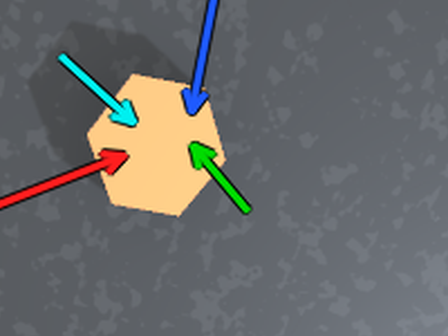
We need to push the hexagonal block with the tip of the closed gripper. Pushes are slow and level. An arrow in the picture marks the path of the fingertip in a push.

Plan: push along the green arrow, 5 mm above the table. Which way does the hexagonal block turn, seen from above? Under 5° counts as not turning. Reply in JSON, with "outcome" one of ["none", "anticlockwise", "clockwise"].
{"outcome": "anticlockwise"}
